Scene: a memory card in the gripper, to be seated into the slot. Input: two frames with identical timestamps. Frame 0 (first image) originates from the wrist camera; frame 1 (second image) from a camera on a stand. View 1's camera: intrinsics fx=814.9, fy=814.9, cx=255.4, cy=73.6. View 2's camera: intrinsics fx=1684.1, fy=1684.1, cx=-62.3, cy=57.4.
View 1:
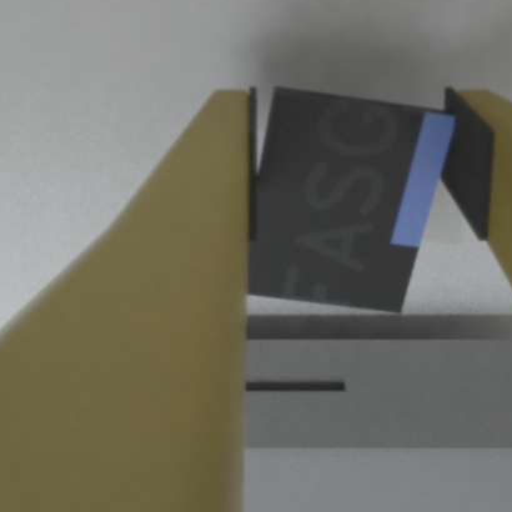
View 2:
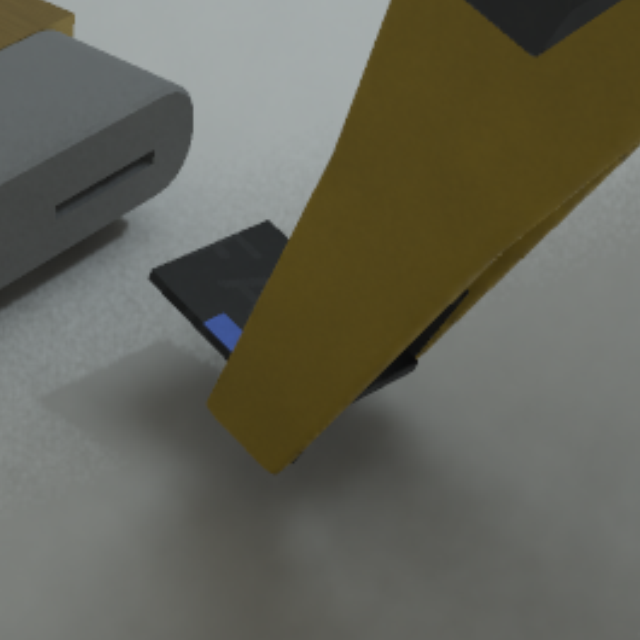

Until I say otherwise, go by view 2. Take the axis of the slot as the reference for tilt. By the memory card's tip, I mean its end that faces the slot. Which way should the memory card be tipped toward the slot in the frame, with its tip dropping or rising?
dropping
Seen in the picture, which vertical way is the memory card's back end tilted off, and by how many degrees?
Down, 16.0°
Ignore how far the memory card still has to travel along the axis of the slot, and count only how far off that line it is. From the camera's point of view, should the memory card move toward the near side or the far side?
Toward the far side.
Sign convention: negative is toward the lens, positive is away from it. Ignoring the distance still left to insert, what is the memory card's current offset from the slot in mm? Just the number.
-7.0
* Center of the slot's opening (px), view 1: [272, 384]
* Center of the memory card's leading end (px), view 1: [318, 299]
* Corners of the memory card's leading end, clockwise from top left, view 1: [236, 285], [398, 305], [400, 314], [236, 294]
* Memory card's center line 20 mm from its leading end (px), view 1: [346, 180]
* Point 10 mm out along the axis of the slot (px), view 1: [272, 346]
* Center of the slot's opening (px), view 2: [106, 184]
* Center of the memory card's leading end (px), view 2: [208, 248]
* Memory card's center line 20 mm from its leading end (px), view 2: [300, 338]
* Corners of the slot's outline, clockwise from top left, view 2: [55, 206], [154, 149], [153, 163], [55, 220]
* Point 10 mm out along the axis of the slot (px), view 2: [153, 208]
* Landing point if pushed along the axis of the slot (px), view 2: [80, 182]
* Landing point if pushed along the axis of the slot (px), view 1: [311, 401]
